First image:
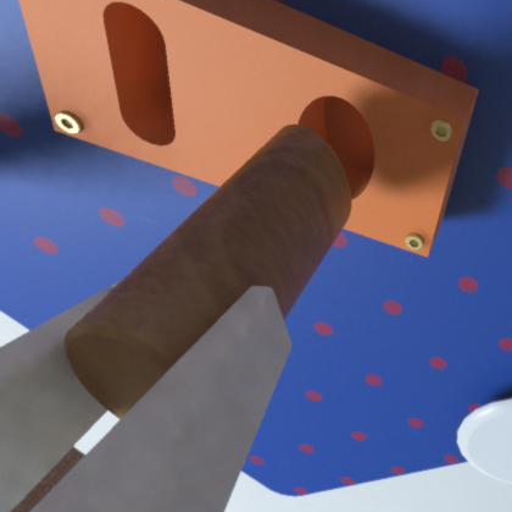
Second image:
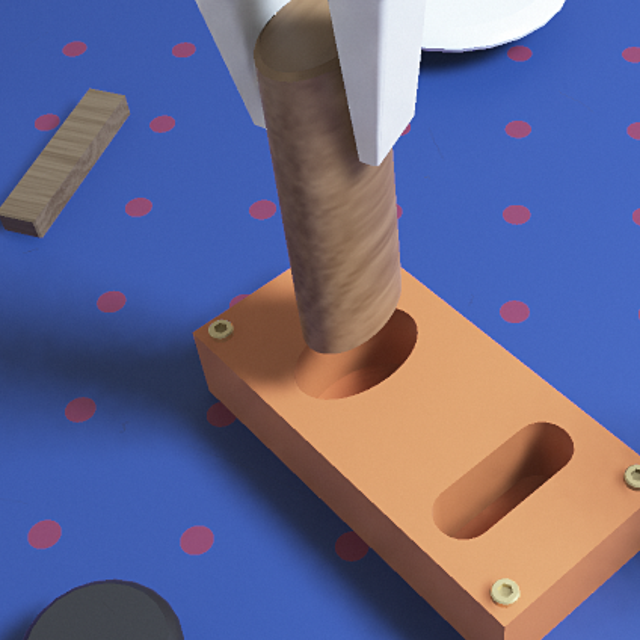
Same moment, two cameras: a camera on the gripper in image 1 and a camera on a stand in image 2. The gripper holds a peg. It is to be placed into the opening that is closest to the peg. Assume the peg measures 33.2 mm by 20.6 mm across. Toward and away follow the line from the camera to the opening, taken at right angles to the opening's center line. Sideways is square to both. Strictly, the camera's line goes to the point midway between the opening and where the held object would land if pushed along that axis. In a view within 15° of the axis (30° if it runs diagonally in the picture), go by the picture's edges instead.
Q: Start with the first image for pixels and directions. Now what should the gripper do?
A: Turn the peg 19.2 deg clockwise, as seen from its rear end. Then guide it straight in.
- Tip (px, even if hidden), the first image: (314, 179)
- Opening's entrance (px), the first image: (335, 152)
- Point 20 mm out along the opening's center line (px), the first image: (310, 183)
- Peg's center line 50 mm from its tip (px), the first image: (227, 287)
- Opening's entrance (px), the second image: (356, 352)
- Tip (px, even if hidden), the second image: (352, 307)
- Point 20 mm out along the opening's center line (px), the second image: (350, 299)
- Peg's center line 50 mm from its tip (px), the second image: (333, 150)
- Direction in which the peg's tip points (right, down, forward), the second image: [0.04, 0.59, 0.80]
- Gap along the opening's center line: 16.6 mm
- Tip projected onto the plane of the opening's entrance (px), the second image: (357, 350)
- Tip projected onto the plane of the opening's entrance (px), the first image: (335, 154)
